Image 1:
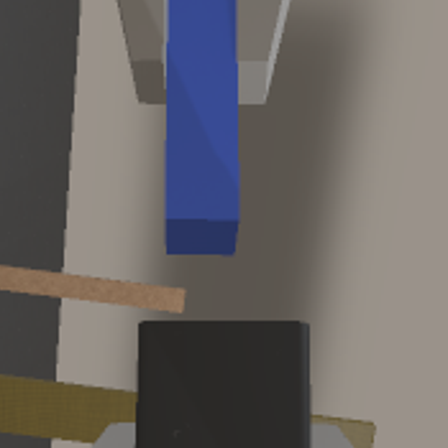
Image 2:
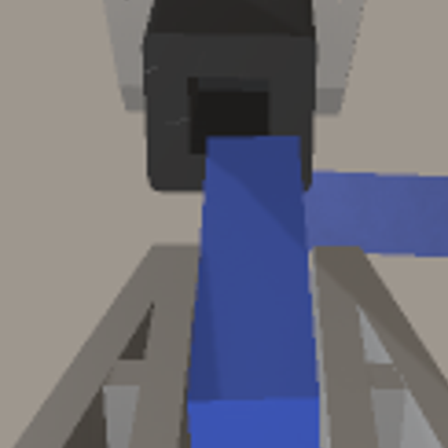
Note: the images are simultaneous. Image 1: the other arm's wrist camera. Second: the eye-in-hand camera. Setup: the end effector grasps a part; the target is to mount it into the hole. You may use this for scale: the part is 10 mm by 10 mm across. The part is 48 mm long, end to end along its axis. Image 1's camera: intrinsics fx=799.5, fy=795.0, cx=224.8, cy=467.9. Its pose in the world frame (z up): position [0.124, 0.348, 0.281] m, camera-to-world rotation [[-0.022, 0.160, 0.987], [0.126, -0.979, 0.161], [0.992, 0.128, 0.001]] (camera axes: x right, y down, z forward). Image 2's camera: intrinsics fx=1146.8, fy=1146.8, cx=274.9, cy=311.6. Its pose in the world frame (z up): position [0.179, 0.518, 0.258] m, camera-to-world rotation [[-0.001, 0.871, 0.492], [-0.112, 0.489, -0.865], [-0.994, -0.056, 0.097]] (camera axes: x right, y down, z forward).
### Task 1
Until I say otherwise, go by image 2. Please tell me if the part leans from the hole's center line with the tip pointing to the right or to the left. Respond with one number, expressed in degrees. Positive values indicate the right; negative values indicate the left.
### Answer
-1

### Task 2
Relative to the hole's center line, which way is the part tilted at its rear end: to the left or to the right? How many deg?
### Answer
right, 1°

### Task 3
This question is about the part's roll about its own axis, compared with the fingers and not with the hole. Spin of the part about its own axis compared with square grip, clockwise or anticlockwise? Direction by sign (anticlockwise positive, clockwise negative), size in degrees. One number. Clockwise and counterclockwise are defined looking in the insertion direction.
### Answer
3

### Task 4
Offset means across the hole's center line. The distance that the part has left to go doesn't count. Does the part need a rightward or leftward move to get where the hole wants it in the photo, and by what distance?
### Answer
Leftward, 3 mm

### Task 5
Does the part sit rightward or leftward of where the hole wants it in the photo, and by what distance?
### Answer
Rightward, 3 mm
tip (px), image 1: [201, 237]
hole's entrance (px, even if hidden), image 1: [223, 351]
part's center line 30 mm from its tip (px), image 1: [201, 54]
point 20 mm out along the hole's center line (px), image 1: [224, 218]
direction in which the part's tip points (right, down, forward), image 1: [0.00, 0.98, -0.21]
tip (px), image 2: [254, 177]
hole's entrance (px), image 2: [229, 117]
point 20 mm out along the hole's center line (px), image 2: [225, 188]
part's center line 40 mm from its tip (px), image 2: [255, 387]
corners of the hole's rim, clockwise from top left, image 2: [187, 77], [271, 78], [270, 155], [189, 154]
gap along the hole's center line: 17 mm
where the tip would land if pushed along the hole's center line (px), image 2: [256, 118]
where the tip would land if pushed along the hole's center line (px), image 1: [199, 351]

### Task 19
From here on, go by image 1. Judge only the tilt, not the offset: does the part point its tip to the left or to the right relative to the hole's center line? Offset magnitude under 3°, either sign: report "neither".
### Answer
neither
